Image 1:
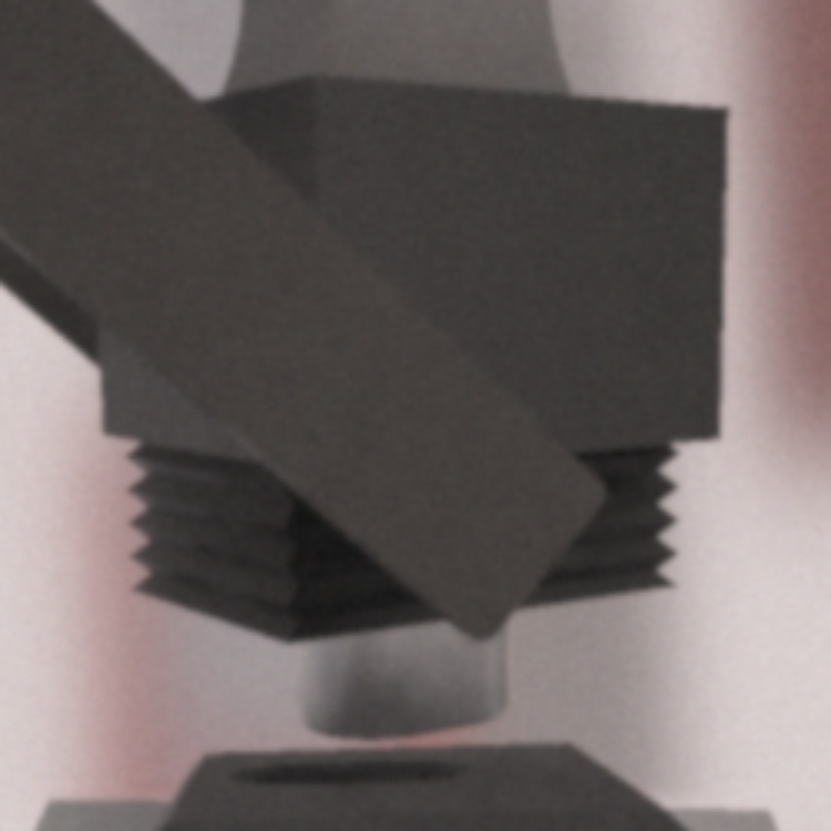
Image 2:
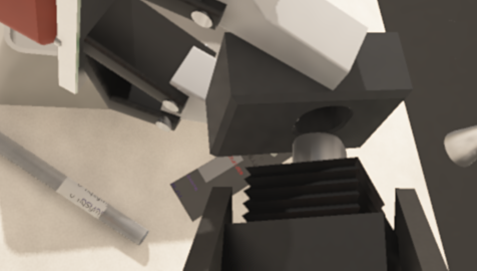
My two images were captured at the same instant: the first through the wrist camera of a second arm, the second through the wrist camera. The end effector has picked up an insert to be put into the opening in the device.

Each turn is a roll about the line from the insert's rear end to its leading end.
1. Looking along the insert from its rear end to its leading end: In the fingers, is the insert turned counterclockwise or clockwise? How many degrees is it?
Counterclockwise, 16°

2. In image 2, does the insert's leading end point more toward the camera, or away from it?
Away
